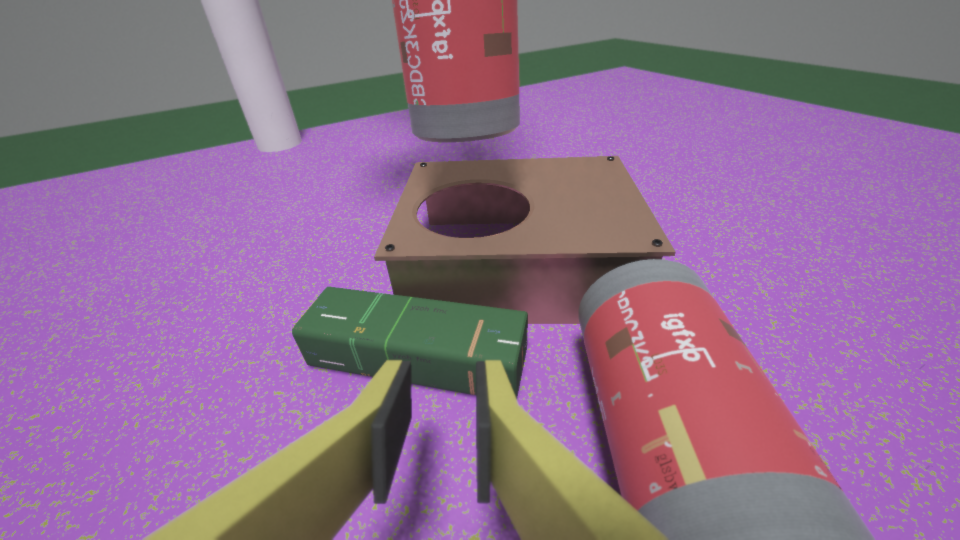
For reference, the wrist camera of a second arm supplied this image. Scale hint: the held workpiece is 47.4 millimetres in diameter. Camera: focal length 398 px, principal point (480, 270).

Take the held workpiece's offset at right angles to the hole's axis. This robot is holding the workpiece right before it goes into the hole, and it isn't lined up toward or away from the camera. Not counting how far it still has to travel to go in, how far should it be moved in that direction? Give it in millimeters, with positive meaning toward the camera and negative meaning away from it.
+5.6 mm
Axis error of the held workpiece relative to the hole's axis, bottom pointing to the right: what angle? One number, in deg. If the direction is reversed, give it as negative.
1
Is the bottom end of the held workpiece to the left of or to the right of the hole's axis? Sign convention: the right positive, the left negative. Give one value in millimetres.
-0.6
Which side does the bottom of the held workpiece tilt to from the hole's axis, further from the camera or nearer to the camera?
Nearer
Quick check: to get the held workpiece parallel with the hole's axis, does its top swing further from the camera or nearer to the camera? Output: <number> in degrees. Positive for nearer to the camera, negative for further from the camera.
8
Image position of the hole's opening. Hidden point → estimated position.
(473, 205)
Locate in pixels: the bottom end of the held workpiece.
(466, 131)
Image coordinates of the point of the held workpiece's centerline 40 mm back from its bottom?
(457, 25)
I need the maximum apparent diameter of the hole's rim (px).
114 px
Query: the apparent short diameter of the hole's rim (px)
54 px
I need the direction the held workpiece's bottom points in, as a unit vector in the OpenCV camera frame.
[0.07, 0.87, 0.49]
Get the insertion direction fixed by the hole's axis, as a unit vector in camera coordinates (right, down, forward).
[0.05, 0.79, 0.61]
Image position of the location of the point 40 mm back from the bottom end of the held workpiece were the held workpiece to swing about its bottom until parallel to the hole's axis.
(458, 25)
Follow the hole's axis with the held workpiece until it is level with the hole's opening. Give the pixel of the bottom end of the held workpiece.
(471, 200)
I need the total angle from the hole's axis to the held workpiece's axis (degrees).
8 degrees
